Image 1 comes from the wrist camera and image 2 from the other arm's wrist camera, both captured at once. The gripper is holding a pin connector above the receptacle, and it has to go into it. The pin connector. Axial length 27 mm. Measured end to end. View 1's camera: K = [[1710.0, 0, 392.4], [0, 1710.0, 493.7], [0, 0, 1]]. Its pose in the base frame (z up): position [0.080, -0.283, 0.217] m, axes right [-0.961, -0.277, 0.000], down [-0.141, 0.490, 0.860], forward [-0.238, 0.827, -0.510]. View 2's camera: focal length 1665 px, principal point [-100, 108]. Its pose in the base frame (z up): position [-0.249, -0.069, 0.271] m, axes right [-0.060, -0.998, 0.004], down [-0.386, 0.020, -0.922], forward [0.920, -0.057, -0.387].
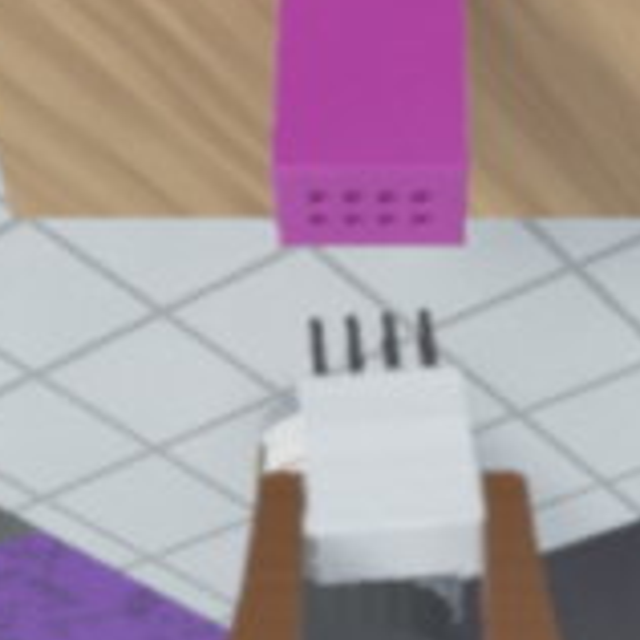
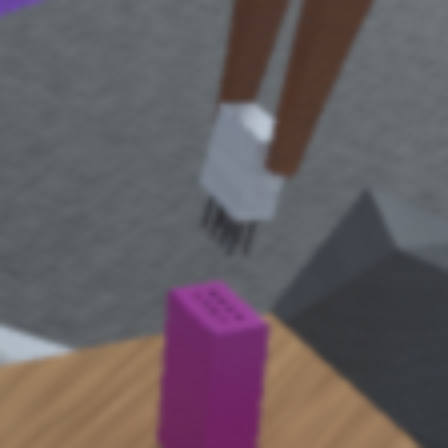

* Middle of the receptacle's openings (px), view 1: [370, 210]
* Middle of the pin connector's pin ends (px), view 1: [369, 329]
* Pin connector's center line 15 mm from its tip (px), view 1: [384, 447]
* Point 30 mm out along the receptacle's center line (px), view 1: [368, 460]
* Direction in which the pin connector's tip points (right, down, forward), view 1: [-0.10, -0.78, 0.61]
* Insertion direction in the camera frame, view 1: [0.00, -0.86, 0.51]
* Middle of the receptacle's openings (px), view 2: [218, 306]
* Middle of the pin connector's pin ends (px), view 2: [224, 240]
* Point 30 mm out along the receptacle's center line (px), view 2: [229, 173]
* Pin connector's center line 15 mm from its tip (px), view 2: [242, 175]
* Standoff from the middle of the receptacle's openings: 15.1 mm
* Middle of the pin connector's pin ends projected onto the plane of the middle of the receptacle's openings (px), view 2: [218, 306]
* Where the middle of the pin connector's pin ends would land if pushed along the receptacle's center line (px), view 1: [370, 210]
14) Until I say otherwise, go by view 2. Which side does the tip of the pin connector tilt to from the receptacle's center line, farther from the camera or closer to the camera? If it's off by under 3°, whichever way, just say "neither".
neither
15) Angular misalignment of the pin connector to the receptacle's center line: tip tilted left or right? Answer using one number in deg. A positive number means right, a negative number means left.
-9.3
